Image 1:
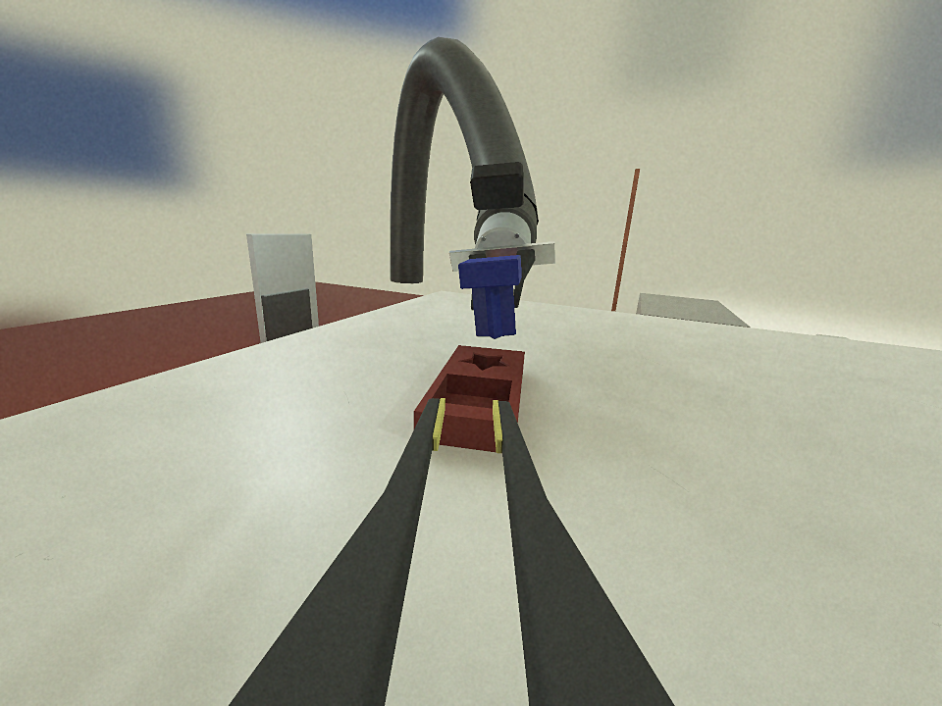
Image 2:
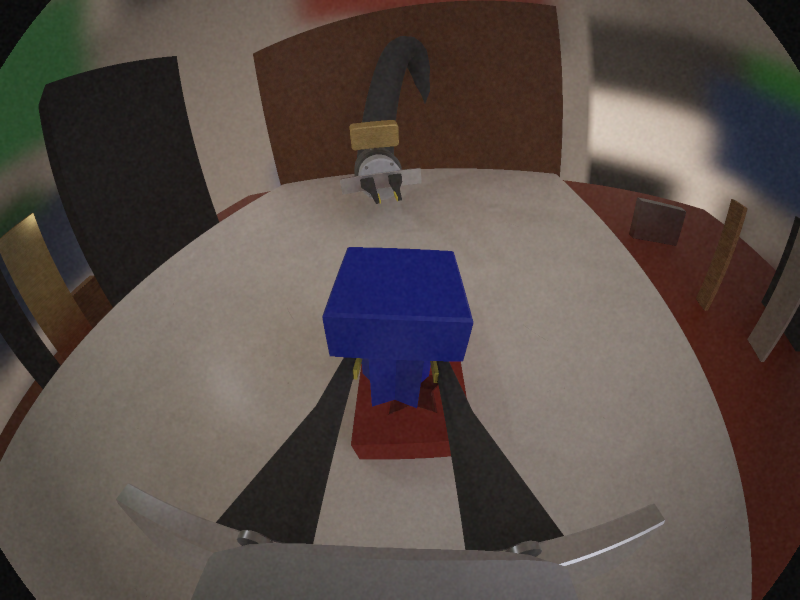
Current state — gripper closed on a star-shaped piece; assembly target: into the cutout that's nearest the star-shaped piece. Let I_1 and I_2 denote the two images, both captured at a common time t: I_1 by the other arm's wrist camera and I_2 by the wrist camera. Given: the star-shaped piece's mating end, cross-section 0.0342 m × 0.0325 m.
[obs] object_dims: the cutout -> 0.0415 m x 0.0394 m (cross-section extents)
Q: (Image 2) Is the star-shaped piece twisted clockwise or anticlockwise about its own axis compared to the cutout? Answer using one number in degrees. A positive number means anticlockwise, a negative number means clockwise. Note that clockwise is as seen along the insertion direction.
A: 0

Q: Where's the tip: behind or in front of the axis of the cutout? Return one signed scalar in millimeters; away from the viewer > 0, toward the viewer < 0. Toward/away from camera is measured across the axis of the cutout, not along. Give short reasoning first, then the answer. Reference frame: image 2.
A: Image 2: tip at (395, 384), cutout at (411, 386)
Image 1: tip at (496, 334), cutout at (485, 360)
Let g be the gap along the axis, d the offset away from image 2's camera, and s the offset to the right in image 2
s ≈ -8.4 mm
In image 2 it looks 2.3 mm out along the axis: 0.59 g + 0.81 d + 0.03 s = 2.3
In image 1 it looks 23.4 mm out along the axis: 0.94 g - 0.33 d - 0.01 s = 23.4
Solving: g = 20.6 mm, d = -11.9 mm
So: -11.9

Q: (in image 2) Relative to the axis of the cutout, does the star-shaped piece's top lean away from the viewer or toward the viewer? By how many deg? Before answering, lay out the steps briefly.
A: If it were straight, the star-shaped piece would be seen about 37° from end-on
It's seen about 37° from end-on
Its top leans 37 - 37 = 0°
So: 0°
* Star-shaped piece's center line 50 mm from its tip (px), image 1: (492, 275)
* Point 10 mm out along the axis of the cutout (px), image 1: (486, 349)
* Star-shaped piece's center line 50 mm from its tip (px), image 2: (398, 305)
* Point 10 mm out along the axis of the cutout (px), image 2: (410, 376)
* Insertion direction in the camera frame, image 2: [0.11, 0.78, 0.62]
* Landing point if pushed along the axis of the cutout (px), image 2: (399, 405)
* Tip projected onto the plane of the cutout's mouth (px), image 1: (495, 356)
